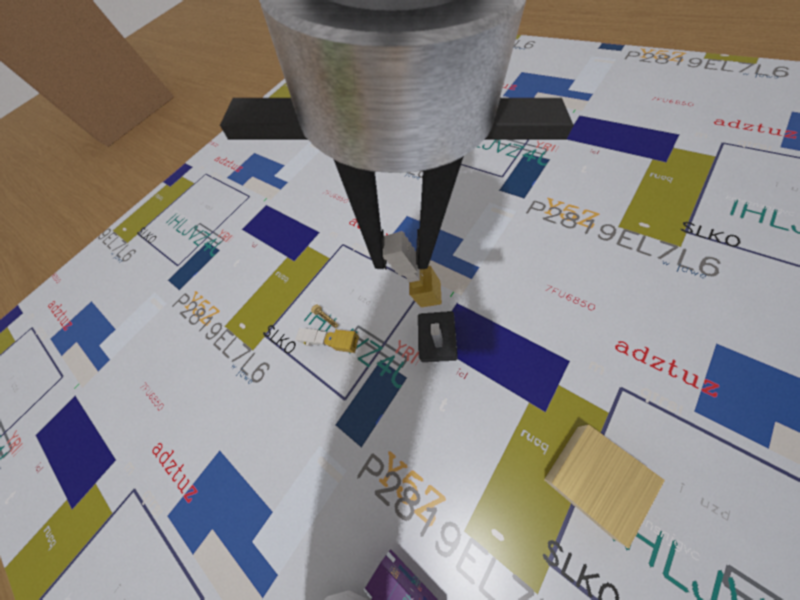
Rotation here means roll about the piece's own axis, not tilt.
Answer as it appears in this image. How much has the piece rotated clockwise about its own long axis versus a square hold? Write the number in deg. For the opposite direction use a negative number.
0.1
